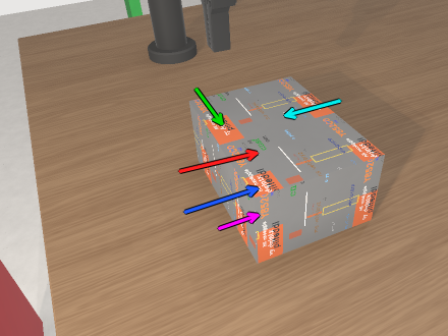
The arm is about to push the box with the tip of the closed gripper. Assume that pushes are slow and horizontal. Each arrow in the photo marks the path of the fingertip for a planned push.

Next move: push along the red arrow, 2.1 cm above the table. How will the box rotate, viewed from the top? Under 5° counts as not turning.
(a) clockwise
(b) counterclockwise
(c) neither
a

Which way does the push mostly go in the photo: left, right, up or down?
right

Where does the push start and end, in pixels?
From (180, 171) to (256, 153)
